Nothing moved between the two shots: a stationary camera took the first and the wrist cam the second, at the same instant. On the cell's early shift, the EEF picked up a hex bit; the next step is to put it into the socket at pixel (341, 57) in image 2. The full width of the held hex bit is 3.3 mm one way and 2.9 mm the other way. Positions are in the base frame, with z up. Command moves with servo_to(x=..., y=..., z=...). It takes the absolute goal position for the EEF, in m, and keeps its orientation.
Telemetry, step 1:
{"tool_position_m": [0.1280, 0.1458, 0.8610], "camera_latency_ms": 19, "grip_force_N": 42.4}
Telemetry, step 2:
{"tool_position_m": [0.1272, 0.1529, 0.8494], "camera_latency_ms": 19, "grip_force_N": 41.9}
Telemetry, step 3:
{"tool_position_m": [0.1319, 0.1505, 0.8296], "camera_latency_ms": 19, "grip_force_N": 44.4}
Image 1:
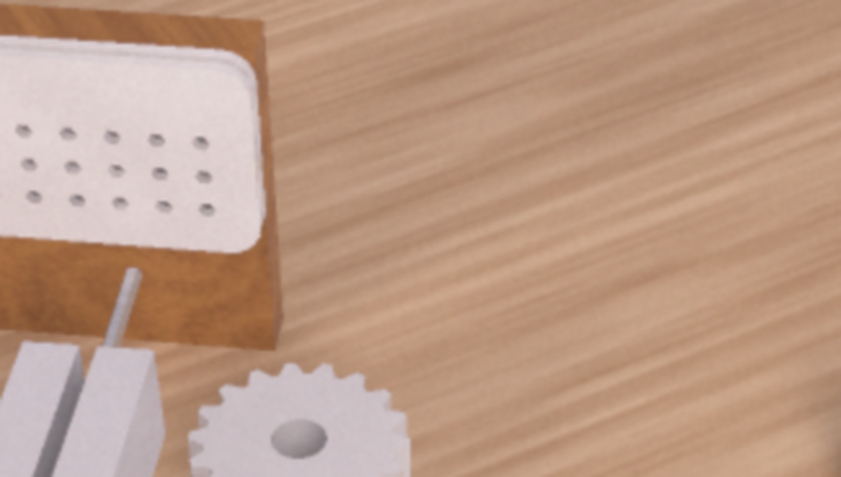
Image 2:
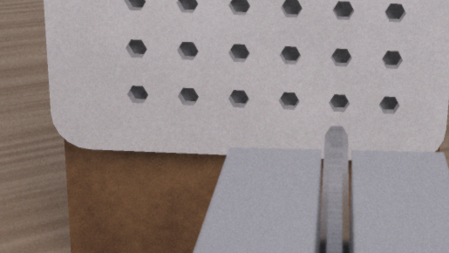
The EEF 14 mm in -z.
servo_to(x=0.1319, y=0.1505, z=0.8156)

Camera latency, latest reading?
19 ms
